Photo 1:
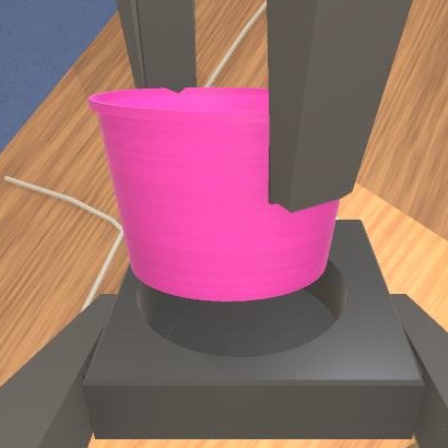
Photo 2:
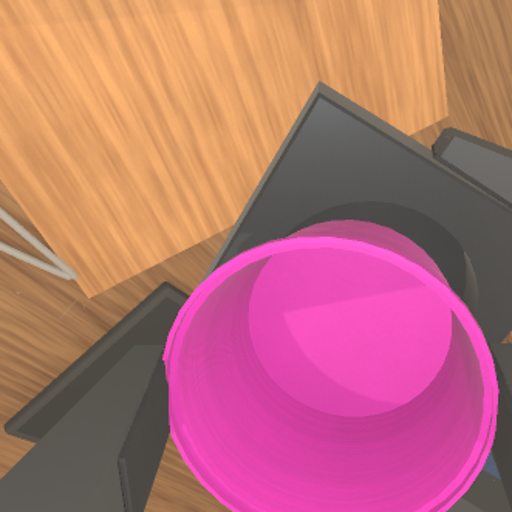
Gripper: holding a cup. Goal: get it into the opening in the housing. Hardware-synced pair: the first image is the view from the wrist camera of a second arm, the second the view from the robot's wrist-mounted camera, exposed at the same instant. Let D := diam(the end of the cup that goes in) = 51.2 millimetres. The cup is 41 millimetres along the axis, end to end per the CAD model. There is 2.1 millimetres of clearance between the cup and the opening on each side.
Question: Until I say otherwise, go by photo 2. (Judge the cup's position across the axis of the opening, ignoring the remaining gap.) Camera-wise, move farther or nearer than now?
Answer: Nearer
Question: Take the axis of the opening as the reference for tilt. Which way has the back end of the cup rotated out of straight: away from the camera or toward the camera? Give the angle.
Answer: Toward the camera, 7°
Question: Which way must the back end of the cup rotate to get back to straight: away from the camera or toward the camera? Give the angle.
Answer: Away from the camera, 7°
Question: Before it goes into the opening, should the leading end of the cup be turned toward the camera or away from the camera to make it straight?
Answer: toward
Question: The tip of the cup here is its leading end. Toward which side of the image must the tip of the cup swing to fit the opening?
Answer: Left
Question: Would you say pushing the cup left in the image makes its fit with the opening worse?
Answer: Yes
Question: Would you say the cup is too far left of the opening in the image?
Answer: Yes
